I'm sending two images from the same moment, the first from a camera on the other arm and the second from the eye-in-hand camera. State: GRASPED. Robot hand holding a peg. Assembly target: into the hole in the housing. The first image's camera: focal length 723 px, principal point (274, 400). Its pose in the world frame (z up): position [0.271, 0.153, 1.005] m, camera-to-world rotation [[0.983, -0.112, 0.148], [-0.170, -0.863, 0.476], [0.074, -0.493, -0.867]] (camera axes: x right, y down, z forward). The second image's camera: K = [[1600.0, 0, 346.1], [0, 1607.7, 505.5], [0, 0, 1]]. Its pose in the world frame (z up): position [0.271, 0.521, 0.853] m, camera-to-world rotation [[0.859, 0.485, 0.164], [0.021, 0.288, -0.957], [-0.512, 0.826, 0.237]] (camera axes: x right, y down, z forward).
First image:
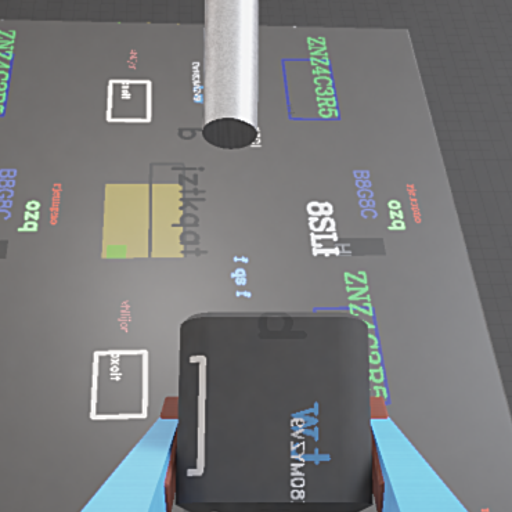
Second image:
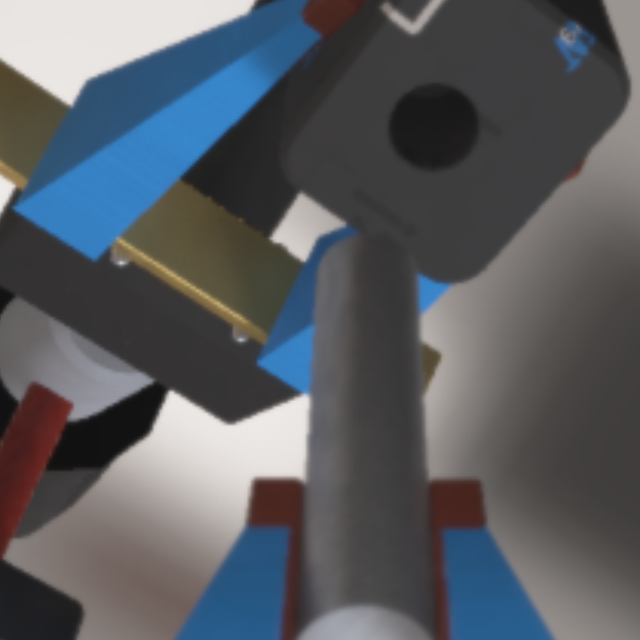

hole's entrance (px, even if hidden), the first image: (263, 340)
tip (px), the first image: (229, 133)
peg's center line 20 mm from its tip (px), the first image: (230, 64)
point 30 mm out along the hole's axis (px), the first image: (263, 228)
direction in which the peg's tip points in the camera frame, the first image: [0.00, 0.98, -0.21]
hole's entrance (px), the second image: (433, 127)
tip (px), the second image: (367, 279)
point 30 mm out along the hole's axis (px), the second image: (439, 208)
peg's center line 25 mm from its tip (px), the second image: (367, 375)
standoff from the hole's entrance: 52.8 mm
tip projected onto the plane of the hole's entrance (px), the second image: (368, 126)
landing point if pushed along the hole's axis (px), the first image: (226, 333)
